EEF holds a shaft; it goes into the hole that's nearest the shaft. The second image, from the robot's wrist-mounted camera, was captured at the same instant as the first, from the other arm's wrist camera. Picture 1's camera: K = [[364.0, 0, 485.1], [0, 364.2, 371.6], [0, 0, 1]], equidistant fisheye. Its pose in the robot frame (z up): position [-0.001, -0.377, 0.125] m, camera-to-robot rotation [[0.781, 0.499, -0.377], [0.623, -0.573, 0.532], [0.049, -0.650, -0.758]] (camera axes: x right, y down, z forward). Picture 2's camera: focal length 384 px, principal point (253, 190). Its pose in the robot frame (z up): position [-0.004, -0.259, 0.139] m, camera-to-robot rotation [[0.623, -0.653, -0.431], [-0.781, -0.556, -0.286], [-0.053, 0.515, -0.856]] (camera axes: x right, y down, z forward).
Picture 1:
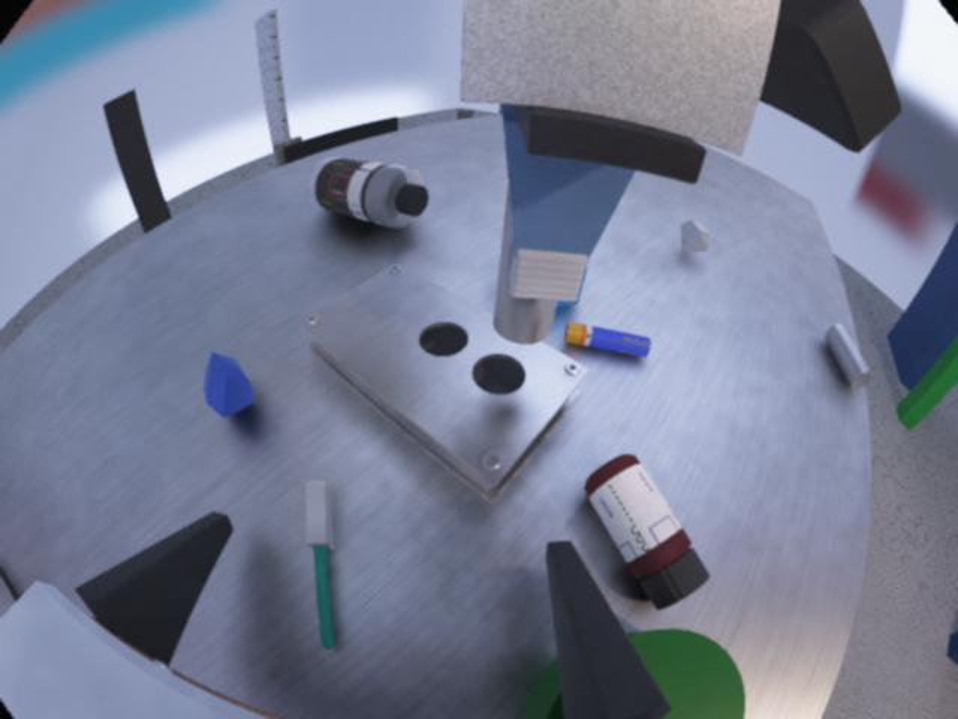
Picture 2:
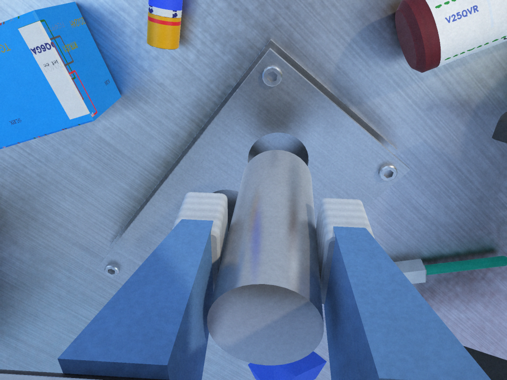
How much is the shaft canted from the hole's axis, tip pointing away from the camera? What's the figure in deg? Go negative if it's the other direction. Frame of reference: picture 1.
-2
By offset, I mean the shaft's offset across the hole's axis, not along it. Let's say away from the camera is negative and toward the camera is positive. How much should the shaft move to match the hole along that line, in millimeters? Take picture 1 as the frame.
+1.5 mm
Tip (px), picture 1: (521, 324)
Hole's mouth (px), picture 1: (499, 373)
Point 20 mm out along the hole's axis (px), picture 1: (503, 336)
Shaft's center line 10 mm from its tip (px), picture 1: (525, 301)
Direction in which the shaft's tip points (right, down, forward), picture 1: [-0.07, 0.68, 0.73]
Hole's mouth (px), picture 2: (278, 160)
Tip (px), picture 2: (276, 181)
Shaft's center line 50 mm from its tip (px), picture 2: (265, 318)
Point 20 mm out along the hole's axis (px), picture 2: (278, 190)
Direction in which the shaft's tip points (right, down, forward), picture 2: [0.09, -0.50, 0.86]
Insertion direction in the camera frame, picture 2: [0.05, -0.51, 0.86]
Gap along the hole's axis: 25.0 mm
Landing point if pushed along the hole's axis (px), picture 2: (276, 145)
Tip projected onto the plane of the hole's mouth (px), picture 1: (513, 372)
